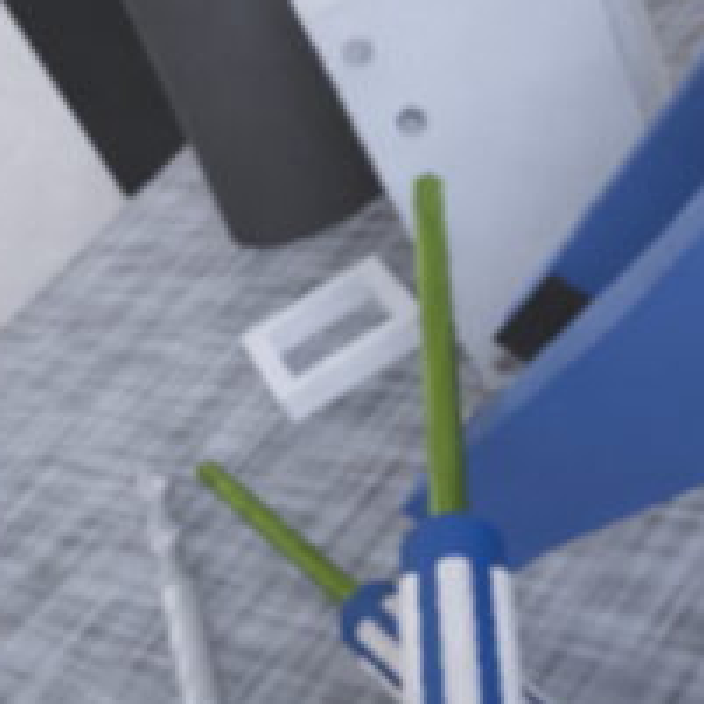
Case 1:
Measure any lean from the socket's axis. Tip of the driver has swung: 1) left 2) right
1
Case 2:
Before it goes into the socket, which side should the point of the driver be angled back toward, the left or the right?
It should be angled back toward the right.
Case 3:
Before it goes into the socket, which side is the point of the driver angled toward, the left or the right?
It's angled toward the left.
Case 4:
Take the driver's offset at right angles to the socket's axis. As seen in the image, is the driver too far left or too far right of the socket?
Too far right
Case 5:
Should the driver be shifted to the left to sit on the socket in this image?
Yes
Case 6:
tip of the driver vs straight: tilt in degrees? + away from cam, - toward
-9°
